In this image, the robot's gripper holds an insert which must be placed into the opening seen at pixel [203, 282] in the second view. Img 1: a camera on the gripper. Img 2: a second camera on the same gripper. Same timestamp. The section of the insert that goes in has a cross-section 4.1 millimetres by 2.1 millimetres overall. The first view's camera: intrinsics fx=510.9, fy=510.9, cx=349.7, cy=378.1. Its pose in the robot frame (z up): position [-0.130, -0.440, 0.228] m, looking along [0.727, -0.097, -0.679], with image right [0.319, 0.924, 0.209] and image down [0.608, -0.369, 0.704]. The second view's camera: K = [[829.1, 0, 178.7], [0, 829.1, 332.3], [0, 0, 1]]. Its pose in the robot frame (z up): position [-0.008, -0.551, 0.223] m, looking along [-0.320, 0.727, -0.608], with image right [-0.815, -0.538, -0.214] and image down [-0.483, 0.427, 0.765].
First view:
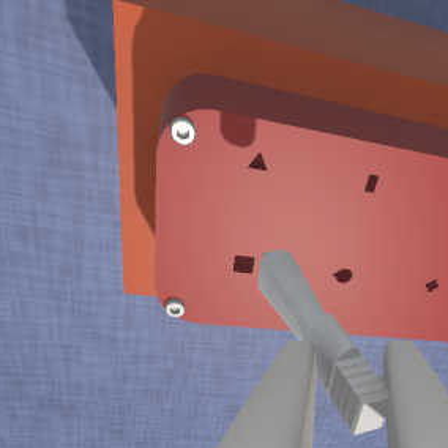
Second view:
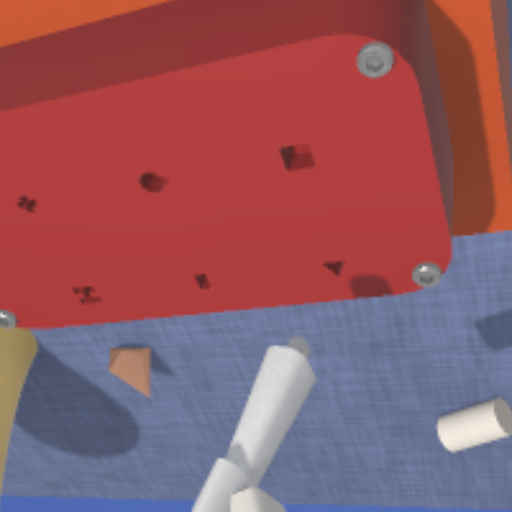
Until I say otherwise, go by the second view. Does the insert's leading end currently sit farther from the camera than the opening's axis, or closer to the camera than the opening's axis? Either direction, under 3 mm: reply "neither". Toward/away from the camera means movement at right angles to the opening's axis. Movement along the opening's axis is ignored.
Closer

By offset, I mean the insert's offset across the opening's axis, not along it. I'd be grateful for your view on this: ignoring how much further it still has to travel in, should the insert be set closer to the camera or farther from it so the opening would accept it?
farther

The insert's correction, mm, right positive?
-20.9 mm

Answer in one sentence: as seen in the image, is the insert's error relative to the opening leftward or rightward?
Its error is rightward.

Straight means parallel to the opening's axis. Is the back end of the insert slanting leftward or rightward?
It slants leftward.

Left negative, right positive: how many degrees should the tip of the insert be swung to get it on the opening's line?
-12.9°

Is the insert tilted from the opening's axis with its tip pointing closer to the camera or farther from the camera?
Closer

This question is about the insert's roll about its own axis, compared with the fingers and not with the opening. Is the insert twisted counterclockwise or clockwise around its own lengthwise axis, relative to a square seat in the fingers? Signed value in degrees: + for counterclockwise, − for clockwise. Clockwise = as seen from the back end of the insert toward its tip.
-12.4

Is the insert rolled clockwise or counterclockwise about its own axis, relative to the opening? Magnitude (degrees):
Counterclockwise, 4.0°
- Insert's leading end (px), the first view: (267, 260)
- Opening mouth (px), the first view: (371, 183)
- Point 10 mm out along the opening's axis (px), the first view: (381, 202)
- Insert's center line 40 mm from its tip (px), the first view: (354, 388)
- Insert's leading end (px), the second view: (301, 343)
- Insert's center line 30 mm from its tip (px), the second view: (231, 494)
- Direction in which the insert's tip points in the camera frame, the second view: [0.43, -0.77, 0.46]
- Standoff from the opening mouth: 27.2 mm
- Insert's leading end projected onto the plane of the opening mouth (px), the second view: (319, 234)
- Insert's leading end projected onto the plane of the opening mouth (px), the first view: (256, 200)
